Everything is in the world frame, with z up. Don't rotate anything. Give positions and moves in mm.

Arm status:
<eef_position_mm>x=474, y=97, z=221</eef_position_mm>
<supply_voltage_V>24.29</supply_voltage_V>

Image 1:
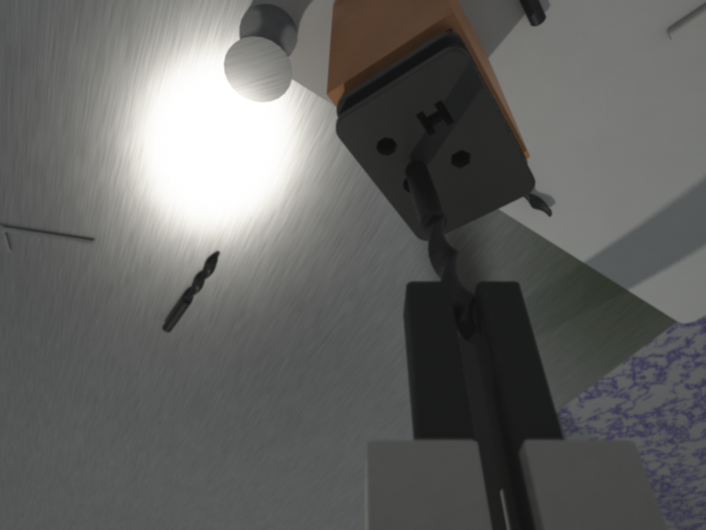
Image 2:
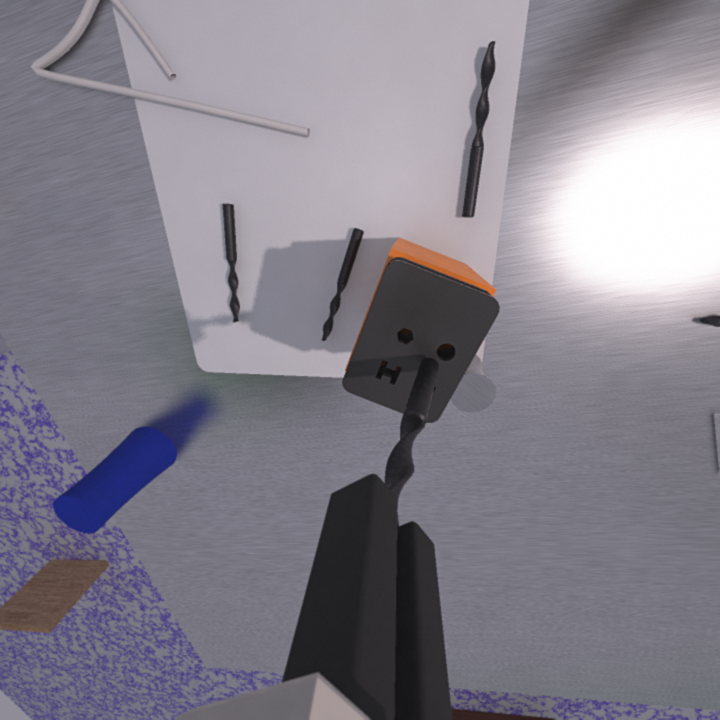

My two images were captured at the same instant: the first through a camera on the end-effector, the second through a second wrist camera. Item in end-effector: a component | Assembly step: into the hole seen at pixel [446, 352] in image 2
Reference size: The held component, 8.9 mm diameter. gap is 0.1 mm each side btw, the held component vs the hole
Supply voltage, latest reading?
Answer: 24.29 V
